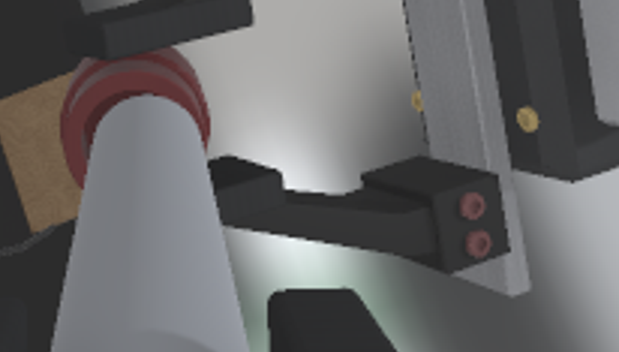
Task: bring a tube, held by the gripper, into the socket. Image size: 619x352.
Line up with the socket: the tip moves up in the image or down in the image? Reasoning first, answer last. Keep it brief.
Tip at (147, 149), socket at (135, 142)
Gap along the axis ≈ 9.5 mm
Pushed straight in, it lands at (146, 137)
Its miss has a component of 5.0 px up in the image
Scale that way ≈ 5.54 px/mm
Offset = 5.0 / 5.54 = 0.9 mm
Final answer: Down

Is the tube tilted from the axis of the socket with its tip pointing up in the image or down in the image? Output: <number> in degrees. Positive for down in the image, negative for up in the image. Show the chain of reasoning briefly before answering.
Tip at (147, 149)
50 mm back along its center line: (148, 233)
If it were straight, that would be at (151, 236)
The difference has a component of 2.4 px up in the image
At about 7.6 px/mm, that's 2.4 / 7.6 = 0.3 mm
Its back end leans asin(0.3 / 50) = 0° that way
Final answer: 0

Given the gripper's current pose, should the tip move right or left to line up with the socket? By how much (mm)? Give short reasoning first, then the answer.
Tip at (147, 149), socket at (135, 142)
Gap along the axis ≈ 9.5 mm
Pushed straight in, it lands at (146, 137)
Its miss has a component of 11.9 px right
Scale that way ≈ 5.62 px/mm
Offset = 11.9 / 5.62 = 2.1 mm
Final answer: Left, 2.1 mm
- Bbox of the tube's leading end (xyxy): [92, 95, 202, 203]
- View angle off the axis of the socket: 12°
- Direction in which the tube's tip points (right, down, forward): [-0.01, -0.08, 1.00]
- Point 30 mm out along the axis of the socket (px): (135, 185)
